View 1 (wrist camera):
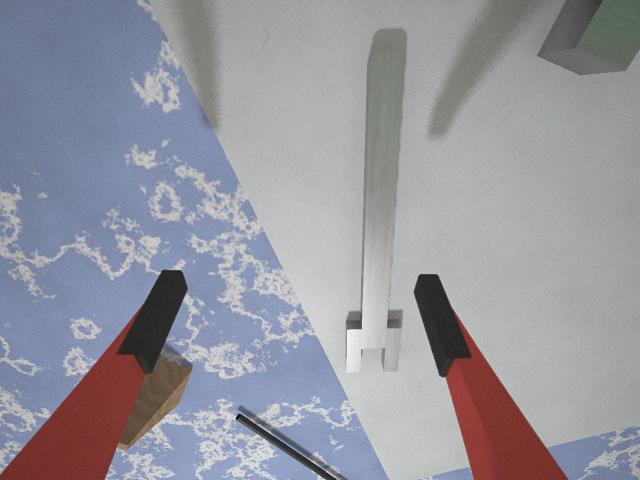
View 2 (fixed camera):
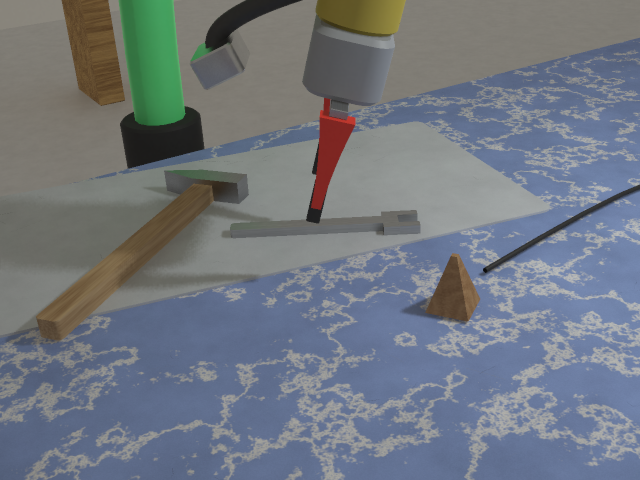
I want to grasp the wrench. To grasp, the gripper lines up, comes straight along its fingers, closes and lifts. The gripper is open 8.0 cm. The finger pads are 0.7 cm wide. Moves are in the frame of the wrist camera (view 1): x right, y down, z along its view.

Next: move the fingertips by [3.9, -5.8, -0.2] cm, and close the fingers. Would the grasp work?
No
